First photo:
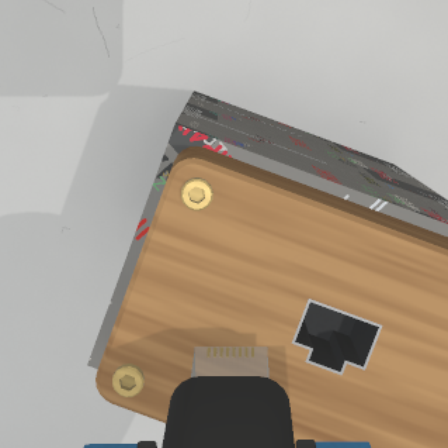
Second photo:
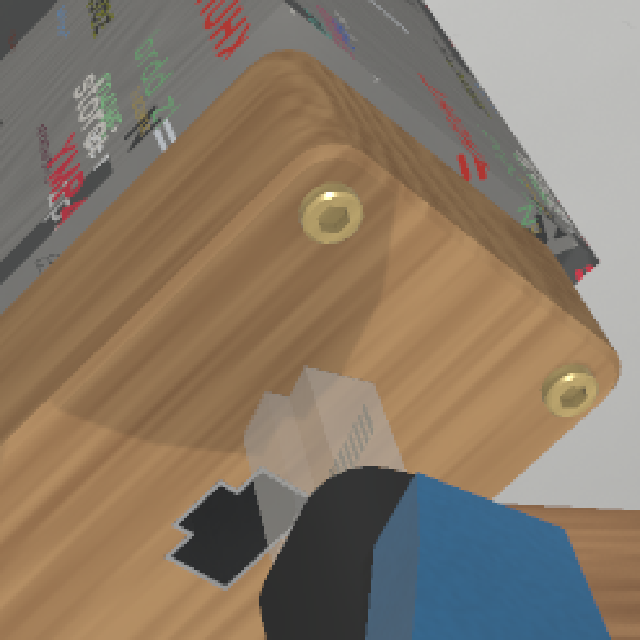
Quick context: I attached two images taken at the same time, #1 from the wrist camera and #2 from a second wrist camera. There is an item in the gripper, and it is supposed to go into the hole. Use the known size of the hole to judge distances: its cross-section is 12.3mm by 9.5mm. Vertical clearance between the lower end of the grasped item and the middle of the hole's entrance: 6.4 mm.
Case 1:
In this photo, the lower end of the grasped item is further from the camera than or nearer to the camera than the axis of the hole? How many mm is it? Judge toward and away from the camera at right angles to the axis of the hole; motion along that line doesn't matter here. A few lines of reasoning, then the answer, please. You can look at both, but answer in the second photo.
The second photo: leading end at (311, 426), hole at (243, 529)
The first photo: leading end at (231, 365), hole at (336, 334)
Let g be the gap along the axis, d the offset away from the second photo's camera, and s the offset to the right in the second photo
s ≈ 8.5 mm
In the second photo it looks -6.4 mm out along the axis: 0.73 g + 0.68 d - 0.03 s = -6.4
In the first photo it looks -17.7 mm across the axis (right is positive): 0.97 d - 0.26 s = -17.7
Solving: g = 6.5 mm, d = -16.0 mm
Answer: 16.0 mm nearer
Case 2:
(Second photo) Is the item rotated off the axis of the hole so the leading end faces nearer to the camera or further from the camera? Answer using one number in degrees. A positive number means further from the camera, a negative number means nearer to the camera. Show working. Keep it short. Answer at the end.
Leading end at (311, 426)
10 mm back along its center line: (335, 506)
If it were straight, that would be at (340, 510)
The difference has a component of 5.4 px nearer to the camera
At about 8.83 px/mm, that's 5.4 / 8.83 = 0.6 mm
Its back end leans asin(0.6 / 10) = 3° that way, so its leading end points further from the camera
Answer: +3
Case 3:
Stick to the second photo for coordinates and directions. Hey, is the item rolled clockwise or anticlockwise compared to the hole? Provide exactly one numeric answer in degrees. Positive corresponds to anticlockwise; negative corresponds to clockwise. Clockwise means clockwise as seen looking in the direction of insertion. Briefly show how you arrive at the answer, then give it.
Across its leading end, its midline runs from (265, 415) to (356, 436)
Matched to the hole, that would run from (275, 401) to (346, 450)
So it's rolled about 21° anticlockwise
Answer: +21
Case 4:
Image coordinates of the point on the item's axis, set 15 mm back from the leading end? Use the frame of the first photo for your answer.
(229, 411)
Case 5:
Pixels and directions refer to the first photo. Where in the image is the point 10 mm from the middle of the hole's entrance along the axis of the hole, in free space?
(346, 356)
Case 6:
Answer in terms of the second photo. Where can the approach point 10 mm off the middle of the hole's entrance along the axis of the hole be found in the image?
(265, 612)
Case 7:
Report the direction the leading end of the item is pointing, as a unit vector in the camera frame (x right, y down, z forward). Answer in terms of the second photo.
[-0.20, -0.41, 0.89]
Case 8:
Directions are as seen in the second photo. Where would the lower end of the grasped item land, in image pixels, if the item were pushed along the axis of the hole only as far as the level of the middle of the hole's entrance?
(294, 377)
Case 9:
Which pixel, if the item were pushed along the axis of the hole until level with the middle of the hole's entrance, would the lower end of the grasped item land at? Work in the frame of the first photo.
(230, 351)
